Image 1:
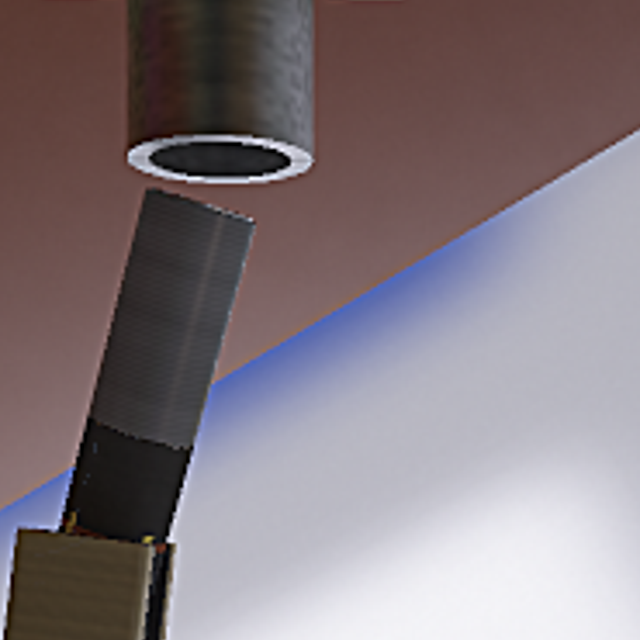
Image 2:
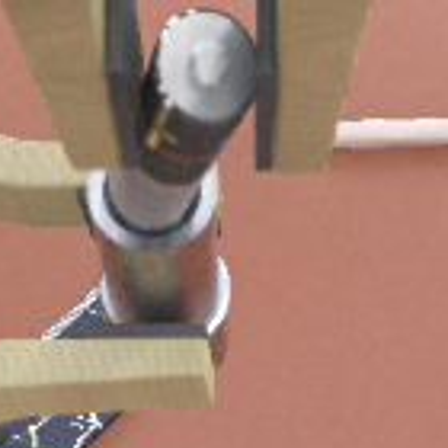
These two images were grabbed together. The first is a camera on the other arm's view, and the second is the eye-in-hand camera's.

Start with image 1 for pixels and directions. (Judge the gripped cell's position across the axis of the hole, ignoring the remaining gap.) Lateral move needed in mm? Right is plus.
2 mm

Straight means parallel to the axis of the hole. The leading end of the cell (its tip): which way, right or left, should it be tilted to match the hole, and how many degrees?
Left, 16°

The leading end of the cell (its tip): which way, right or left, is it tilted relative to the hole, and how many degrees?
Right, 16°

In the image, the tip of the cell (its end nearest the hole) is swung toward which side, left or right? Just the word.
right

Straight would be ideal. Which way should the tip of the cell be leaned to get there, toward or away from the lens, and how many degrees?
Away from the lens, 13°

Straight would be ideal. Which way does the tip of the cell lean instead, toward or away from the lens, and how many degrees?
Toward the lens, 13°

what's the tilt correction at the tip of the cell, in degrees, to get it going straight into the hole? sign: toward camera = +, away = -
-13°
